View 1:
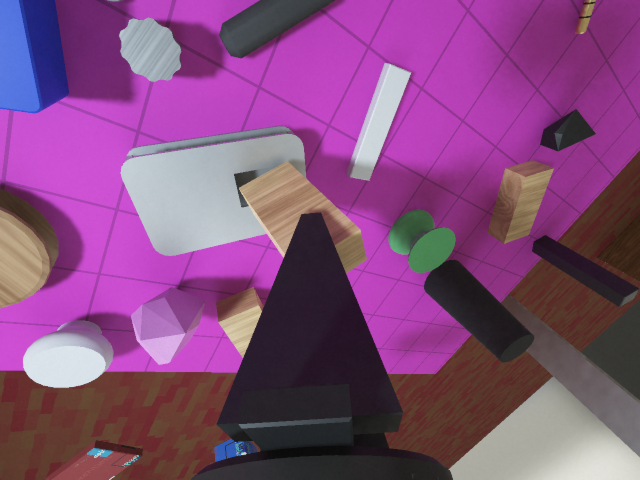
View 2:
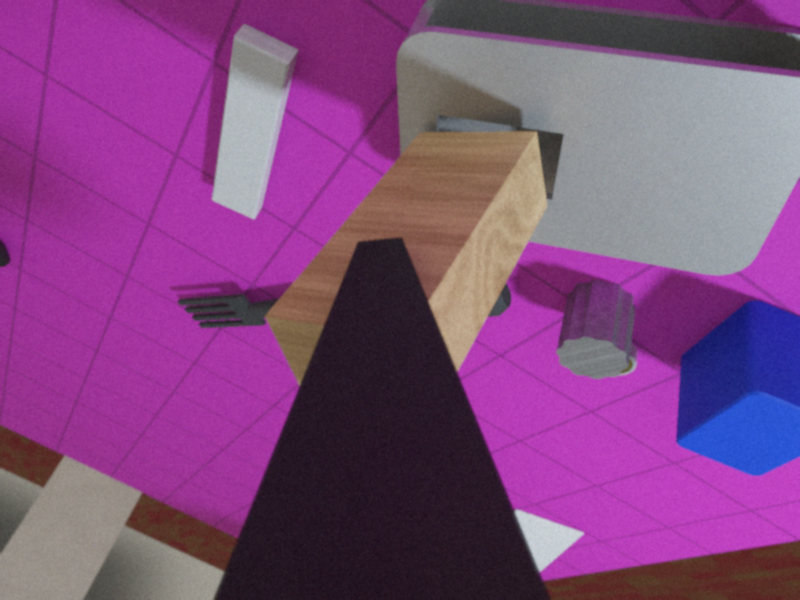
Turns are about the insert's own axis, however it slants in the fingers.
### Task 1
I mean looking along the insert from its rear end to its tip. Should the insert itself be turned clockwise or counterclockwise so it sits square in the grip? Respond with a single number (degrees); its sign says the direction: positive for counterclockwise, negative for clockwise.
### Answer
-10
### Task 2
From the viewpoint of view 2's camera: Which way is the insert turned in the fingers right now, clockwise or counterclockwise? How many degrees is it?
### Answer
Counterclockwise, 10°
